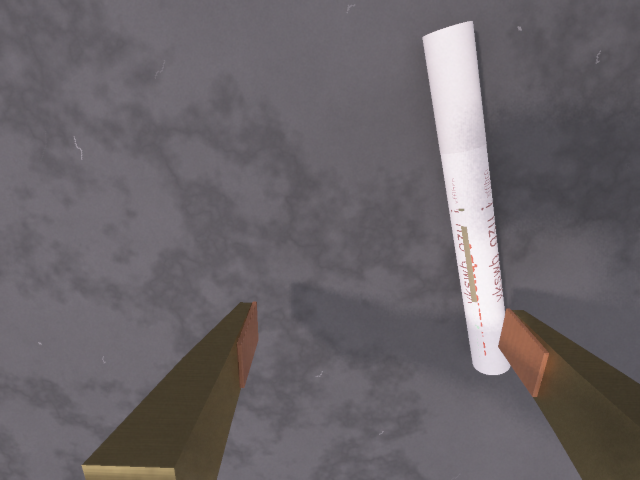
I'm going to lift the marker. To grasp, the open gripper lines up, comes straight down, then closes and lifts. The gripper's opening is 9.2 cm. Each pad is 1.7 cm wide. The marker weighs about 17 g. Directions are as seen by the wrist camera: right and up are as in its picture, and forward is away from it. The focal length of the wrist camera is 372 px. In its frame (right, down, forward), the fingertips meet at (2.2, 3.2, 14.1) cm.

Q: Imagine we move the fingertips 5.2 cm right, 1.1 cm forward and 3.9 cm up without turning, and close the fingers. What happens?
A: It's held firmly, and lifts cleanly.

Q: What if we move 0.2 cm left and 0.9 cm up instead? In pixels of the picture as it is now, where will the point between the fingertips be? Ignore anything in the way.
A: (373, 300)

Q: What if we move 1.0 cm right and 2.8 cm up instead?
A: (406, 251)

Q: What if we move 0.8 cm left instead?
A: (358, 324)

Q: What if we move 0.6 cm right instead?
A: (395, 324)

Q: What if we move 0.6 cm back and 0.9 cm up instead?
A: (381, 302)
